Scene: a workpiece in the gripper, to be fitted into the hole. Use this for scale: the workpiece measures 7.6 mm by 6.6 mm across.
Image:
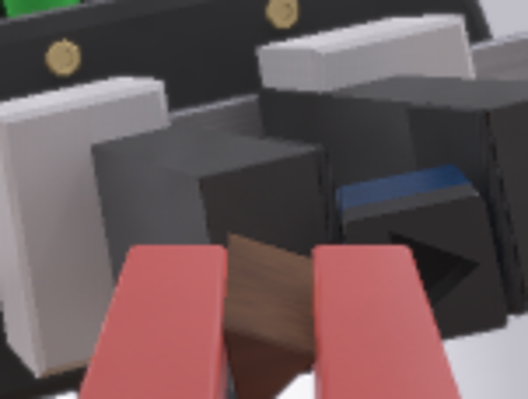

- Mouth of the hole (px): [425, 274]
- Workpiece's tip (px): [264, 271]

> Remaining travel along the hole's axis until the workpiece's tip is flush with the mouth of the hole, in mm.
Hard to tell from nearly end-on: roughly 5 to 24 mm. A look from the side would help.
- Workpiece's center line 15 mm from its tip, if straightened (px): [263, 305]
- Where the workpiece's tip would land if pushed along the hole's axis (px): [265, 248]

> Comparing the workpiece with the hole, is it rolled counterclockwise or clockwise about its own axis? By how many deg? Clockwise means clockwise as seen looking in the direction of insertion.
1.9 degrees counterclockwise

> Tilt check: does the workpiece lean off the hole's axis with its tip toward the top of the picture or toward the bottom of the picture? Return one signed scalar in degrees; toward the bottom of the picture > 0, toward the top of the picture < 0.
-4.2

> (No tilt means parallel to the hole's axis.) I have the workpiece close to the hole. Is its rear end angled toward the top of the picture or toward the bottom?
Bottom

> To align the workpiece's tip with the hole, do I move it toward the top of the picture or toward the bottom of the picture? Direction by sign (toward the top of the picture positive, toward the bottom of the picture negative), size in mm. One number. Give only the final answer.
-2.3

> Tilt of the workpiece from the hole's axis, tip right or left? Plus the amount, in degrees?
0.1 degrees right
